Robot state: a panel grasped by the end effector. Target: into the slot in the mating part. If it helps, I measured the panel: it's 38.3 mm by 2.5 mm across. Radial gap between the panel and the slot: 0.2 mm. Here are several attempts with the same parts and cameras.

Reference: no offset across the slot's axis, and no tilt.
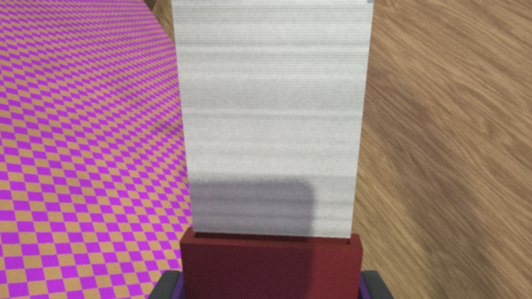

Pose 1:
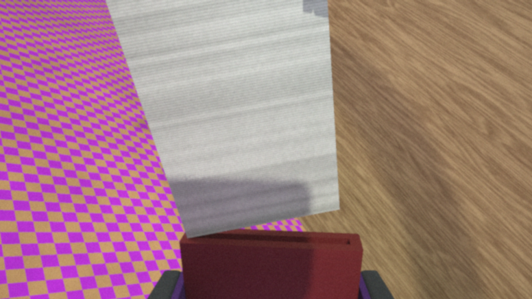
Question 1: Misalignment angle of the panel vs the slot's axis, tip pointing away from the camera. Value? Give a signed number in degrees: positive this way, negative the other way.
9

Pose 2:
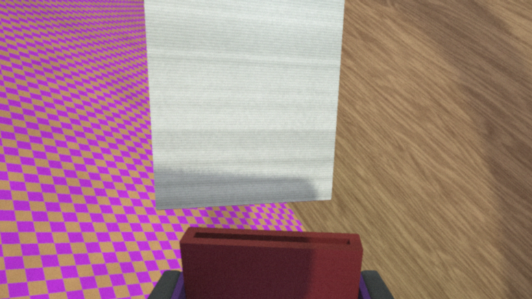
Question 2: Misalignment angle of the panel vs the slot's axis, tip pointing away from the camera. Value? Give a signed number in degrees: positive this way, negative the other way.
-9

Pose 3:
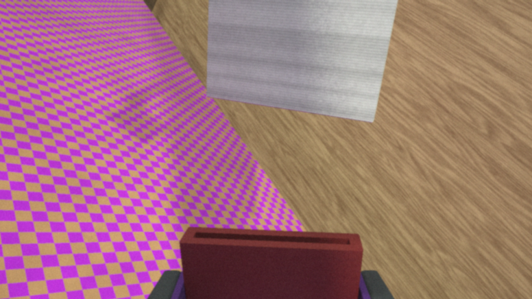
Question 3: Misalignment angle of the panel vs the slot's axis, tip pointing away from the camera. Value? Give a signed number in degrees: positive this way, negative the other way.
-1

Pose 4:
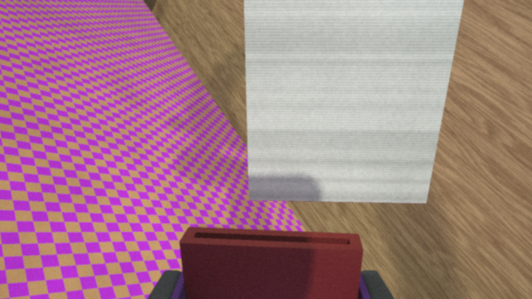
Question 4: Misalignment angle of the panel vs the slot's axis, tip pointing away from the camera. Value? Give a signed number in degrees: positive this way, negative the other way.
0

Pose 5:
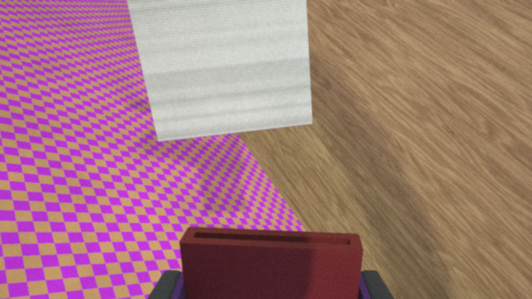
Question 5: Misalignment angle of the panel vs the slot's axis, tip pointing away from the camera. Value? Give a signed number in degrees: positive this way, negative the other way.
0

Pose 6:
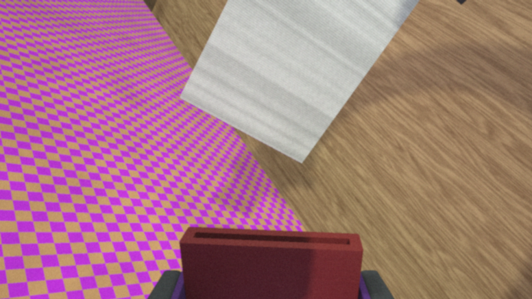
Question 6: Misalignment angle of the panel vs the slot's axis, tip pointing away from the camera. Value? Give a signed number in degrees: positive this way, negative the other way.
7

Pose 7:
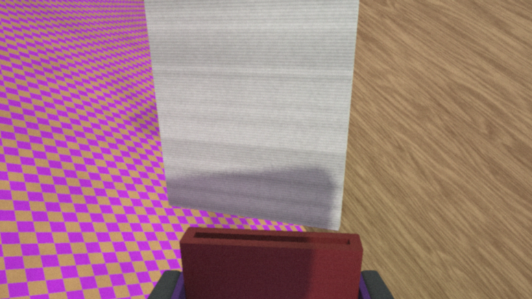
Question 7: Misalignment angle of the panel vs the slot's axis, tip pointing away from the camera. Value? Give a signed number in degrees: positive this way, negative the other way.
0
